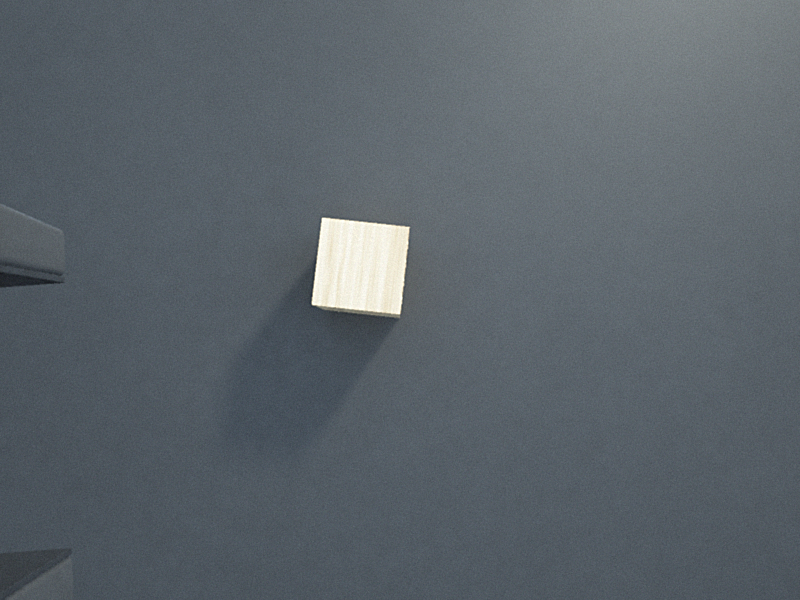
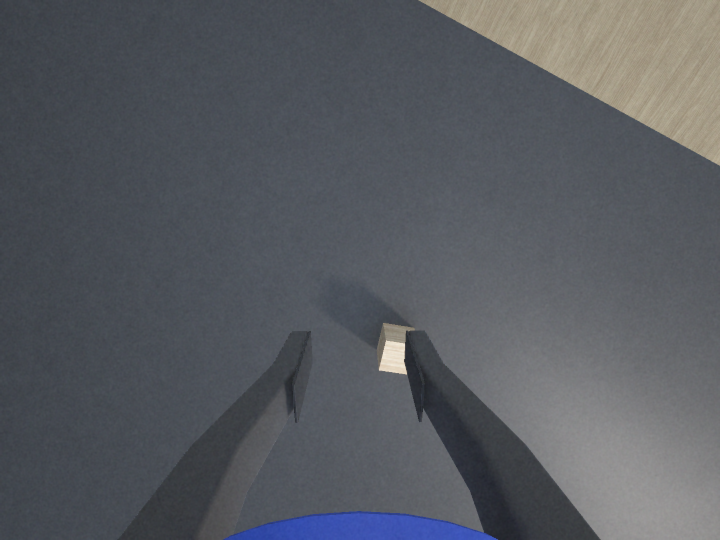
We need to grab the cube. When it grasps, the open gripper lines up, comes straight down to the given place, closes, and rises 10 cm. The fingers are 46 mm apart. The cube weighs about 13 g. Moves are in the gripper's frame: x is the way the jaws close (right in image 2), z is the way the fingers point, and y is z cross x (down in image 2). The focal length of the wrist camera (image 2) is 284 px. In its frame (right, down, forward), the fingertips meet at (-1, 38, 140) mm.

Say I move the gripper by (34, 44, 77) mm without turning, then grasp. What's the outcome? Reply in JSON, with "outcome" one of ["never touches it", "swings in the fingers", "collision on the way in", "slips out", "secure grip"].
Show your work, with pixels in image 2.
Open fingertips: (372, 339) and (429, 339)
Their height above the table: 21 mm
Way in: clear.
The fingers overlap it by 7 mm from their tips.
Width at the pads: 29 mm
Once gripped, the pads press on it about 5° from head-on.
Weight: about 13 g
Center of mass: (397, 348), 11 mm horizontally from the middle of where it's gripped
The pads can hold that.
Answer: {"outcome": "secure grip"}
